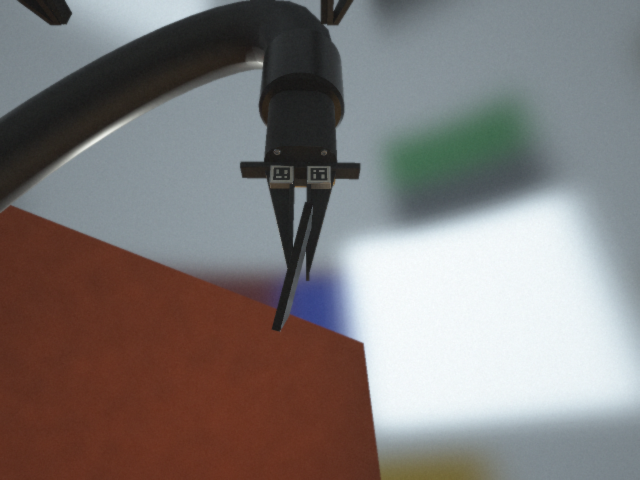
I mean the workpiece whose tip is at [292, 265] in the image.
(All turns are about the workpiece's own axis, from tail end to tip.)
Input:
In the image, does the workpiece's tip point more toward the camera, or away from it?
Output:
toward
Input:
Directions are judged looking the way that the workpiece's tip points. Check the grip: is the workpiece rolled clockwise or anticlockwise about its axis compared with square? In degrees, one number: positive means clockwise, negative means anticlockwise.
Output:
-14
